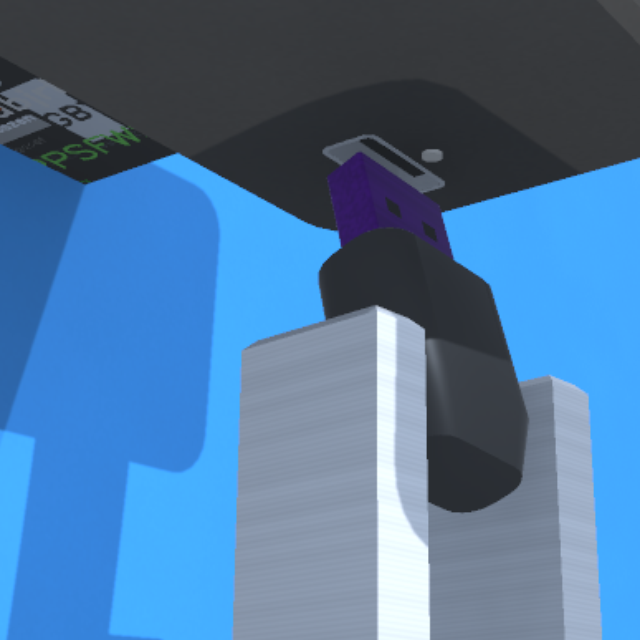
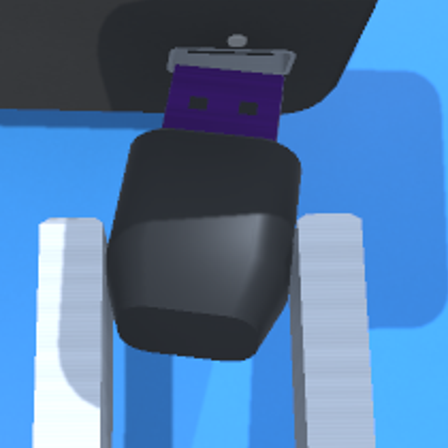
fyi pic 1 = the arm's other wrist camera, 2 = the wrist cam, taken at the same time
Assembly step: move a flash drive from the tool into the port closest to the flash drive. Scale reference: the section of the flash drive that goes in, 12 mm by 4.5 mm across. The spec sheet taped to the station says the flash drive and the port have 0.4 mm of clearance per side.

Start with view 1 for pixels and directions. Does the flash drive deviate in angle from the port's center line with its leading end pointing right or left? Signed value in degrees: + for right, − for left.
-10
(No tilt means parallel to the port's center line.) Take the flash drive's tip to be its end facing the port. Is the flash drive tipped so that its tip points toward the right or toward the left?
Its tip points toward the left.
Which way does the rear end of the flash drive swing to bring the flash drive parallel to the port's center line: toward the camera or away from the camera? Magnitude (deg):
19° away
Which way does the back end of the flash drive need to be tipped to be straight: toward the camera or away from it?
The back end needs to be tipped away from the camera.
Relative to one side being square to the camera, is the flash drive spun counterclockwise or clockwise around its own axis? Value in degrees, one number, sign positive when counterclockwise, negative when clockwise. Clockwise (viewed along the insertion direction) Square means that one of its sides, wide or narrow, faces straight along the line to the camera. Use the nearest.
+33
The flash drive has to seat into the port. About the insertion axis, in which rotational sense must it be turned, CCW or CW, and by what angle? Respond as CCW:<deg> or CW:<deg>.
CW:6
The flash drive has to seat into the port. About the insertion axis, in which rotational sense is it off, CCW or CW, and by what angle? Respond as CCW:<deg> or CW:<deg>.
CCW:6
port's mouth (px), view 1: [385, 167]
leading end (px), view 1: [383, 190]
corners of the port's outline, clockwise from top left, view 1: [325, 150], [370, 136], [442, 184], [399, 196]
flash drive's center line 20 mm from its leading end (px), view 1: [422, 351]
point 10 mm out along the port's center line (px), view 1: [385, 262]
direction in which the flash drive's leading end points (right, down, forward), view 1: [-0.17, -0.76, 0.62]
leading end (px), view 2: [228, 82]
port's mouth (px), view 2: [230, 61]
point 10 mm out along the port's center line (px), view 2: [232, 145]
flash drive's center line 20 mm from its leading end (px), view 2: [205, 224]
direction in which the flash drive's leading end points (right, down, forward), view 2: [0.15, -0.76, 0.63]
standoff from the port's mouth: 2.5 mm
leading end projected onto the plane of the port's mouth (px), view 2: [228, 61]
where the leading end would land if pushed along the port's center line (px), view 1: [383, 166]
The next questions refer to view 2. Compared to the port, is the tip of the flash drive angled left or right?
Right.
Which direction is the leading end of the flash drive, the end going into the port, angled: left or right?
right
